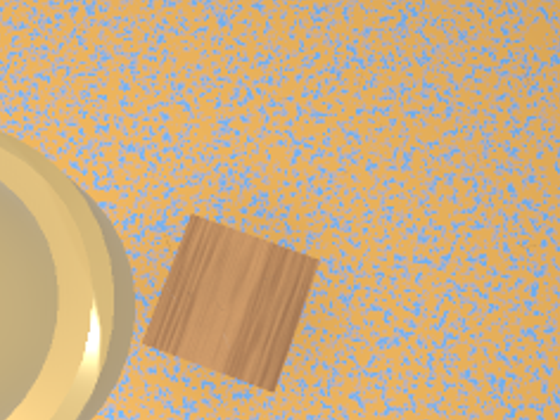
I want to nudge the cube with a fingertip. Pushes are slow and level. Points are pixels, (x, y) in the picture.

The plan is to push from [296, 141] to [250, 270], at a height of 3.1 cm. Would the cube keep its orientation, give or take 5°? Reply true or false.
true
